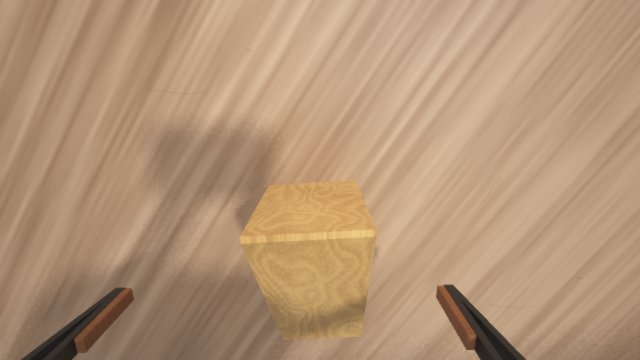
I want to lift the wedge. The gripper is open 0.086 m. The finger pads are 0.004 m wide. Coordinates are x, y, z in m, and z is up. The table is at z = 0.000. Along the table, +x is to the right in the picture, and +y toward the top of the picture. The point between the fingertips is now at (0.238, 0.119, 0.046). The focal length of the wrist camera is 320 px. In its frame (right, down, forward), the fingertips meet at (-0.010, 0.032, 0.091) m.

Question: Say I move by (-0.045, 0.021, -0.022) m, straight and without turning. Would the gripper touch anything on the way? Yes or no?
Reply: Yes

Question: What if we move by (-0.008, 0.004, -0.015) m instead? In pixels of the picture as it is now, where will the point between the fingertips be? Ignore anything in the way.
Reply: (264, 253)

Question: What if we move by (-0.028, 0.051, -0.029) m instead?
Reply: (205, 105)

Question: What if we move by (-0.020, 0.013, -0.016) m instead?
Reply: (226, 227)

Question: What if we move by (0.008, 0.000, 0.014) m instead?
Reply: (313, 327)

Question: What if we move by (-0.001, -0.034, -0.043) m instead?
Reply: (295, 301)

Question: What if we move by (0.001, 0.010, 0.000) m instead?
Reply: (287, 259)

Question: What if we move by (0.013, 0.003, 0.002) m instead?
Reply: (330, 287)
